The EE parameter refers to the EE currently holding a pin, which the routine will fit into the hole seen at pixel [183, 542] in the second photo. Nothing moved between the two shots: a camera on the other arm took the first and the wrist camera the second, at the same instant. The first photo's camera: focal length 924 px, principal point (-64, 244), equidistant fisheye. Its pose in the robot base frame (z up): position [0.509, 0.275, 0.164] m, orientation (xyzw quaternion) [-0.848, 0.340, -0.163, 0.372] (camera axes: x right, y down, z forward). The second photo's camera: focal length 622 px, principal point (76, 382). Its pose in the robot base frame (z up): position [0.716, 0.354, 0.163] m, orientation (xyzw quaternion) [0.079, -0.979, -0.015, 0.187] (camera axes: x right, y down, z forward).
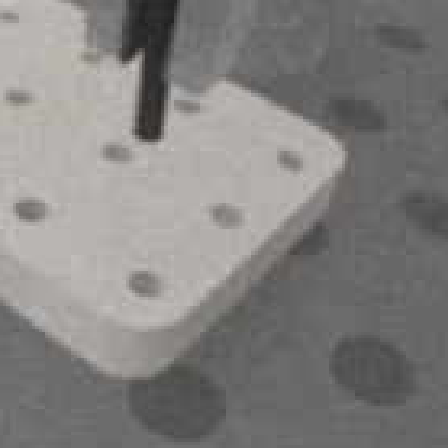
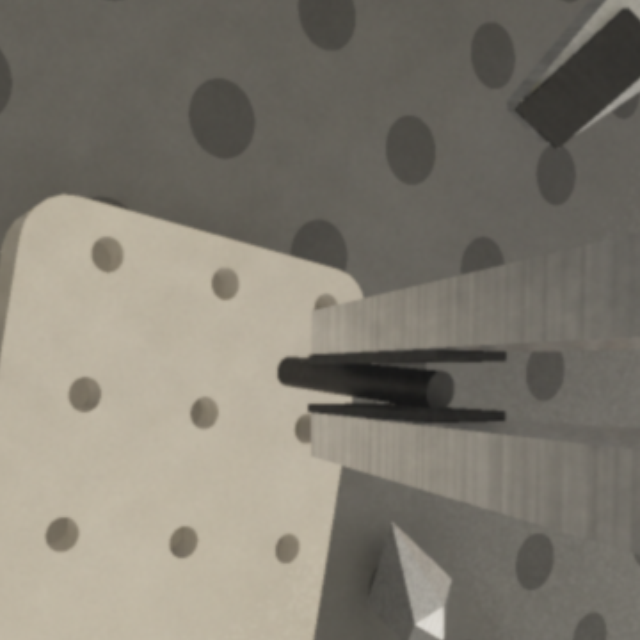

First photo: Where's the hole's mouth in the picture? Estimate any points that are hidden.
(19, 98)
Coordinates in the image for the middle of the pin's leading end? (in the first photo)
(148, 134)
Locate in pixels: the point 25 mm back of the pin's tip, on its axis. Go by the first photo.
(161, 15)
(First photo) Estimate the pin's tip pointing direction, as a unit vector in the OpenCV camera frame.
[0.03, 0.74, 0.67]
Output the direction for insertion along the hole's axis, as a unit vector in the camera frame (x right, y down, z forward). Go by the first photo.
[-0.02, 0.74, 0.67]
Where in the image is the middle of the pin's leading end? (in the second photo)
(289, 371)
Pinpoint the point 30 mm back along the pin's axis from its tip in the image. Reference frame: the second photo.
(432, 389)
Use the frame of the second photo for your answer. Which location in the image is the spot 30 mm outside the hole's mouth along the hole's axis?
(280, 597)
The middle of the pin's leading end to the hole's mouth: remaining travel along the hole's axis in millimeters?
14 mm
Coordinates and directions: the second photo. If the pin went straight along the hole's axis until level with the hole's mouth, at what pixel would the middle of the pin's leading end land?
(243, 368)
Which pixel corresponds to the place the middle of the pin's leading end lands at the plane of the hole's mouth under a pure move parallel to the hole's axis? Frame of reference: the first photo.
(136, 193)
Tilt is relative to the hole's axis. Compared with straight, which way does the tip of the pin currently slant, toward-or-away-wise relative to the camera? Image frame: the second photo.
Toward the camera
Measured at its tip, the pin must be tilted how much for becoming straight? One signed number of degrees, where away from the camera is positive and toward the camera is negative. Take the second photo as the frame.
+3°
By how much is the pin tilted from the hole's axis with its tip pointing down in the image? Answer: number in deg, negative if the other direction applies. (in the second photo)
-2
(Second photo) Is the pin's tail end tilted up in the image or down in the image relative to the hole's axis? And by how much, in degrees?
down, 2°
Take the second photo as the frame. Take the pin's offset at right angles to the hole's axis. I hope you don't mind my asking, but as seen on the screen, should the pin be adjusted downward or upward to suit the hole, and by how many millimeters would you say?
Downward, 38 mm
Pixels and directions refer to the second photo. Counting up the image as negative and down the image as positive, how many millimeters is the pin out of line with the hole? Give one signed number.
-38 mm
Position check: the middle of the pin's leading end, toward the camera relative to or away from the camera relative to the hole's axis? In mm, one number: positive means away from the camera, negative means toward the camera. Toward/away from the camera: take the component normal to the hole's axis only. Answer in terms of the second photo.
3
